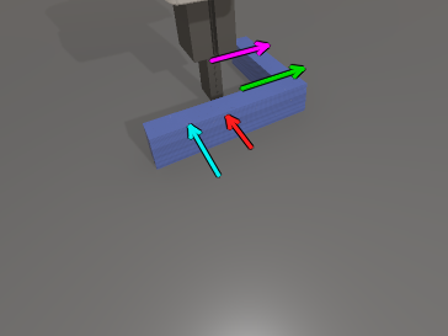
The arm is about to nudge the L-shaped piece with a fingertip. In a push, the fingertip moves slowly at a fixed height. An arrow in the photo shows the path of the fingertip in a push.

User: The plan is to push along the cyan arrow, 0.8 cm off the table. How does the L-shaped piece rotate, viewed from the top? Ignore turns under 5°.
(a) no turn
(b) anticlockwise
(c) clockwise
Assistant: c
